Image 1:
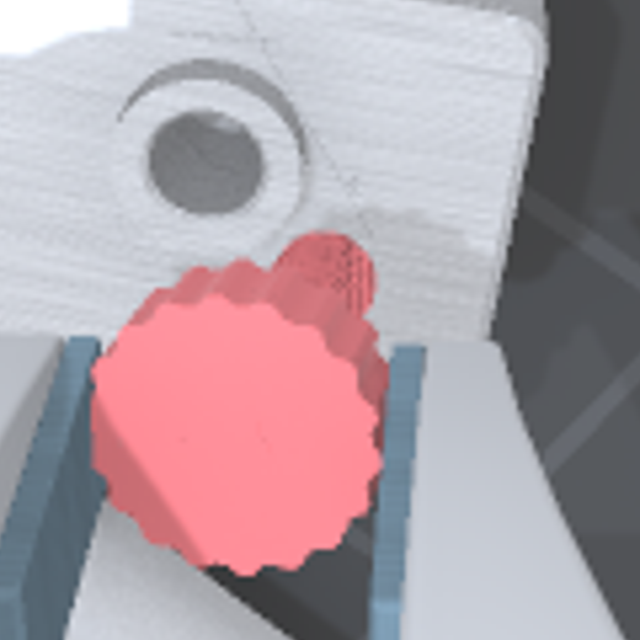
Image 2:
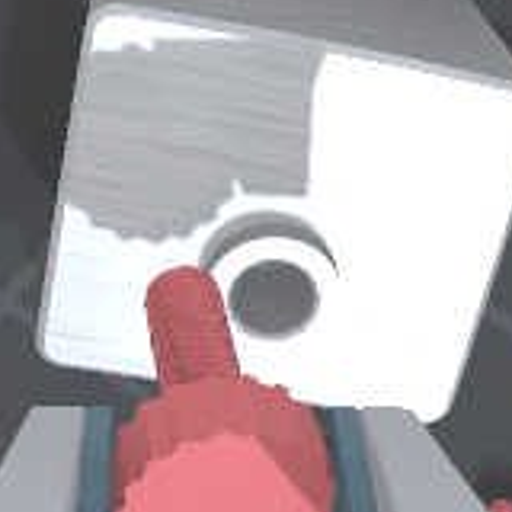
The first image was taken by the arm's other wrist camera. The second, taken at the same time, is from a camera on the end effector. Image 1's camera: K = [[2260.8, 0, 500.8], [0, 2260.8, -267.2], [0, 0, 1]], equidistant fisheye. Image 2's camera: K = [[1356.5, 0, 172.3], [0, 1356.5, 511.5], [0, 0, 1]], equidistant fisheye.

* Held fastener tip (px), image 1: [326, 278]
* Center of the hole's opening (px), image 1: [205, 168]
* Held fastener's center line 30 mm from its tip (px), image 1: [234, 431]
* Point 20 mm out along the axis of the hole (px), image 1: [170, 291]
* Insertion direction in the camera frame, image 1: [0.00, -0.26, 0.97]
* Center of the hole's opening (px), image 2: [273, 300]
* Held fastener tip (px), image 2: [182, 295]
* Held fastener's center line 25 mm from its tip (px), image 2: [217, 464]
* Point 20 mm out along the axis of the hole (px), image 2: [286, 396]
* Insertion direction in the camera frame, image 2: [0.00, -0.59, 0.80]
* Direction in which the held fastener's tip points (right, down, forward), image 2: [-0.12, -0.71, 0.69]
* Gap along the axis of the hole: 8.5 mm
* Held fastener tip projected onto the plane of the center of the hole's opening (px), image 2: [181, 259]
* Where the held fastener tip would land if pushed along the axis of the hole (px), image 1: [334, 226]

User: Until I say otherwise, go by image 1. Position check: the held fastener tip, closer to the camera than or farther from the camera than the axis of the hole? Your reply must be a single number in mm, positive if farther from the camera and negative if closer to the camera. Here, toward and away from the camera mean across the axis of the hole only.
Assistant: 2.6

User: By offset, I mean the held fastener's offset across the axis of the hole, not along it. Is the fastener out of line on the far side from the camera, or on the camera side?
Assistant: On the far side from the camera, 2.6 mm.

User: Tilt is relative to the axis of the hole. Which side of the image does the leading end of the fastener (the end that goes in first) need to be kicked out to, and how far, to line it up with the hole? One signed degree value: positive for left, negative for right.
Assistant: 9°

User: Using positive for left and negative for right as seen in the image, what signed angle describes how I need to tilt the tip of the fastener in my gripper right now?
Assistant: 9°

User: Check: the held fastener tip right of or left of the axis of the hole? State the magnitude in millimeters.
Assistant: Right, 10.8 mm

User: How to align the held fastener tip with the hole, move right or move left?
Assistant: Left

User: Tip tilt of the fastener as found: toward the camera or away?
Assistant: As found, the tip is tilted 8° away from the camera.

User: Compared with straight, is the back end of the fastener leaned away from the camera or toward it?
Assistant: Toward the camera

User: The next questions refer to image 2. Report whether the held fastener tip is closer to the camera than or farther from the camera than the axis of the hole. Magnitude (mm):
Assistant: Closer, 5.8 mm

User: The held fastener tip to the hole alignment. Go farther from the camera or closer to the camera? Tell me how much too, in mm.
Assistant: Farther, 5.8 mm

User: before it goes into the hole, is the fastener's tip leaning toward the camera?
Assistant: yes
